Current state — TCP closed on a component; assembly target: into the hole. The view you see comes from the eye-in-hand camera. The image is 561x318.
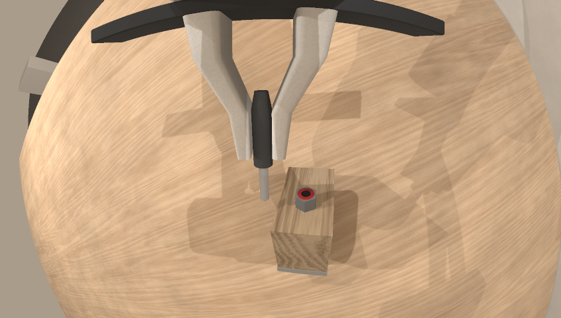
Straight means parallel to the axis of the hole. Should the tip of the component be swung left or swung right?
It should be swung right.

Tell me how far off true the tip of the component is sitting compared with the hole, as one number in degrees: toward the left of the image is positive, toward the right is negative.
6°

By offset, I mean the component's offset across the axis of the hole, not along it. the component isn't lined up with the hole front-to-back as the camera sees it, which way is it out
forward, toward the camera

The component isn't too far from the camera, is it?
No, it isn't.

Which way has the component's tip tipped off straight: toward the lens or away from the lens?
Toward the lens, by 7°.

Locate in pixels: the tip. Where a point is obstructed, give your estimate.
(264, 199)

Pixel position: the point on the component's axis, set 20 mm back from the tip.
(263, 159)

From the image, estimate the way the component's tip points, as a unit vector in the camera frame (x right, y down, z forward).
[0.00, 0.90, 0.44]

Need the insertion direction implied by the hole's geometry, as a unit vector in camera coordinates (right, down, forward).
[0.09, 0.83, 0.55]

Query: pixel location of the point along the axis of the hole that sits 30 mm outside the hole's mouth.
(304, 135)

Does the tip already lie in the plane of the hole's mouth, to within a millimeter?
Yes

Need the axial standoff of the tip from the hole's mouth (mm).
0.4

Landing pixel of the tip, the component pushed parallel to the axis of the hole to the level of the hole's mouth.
(264, 199)
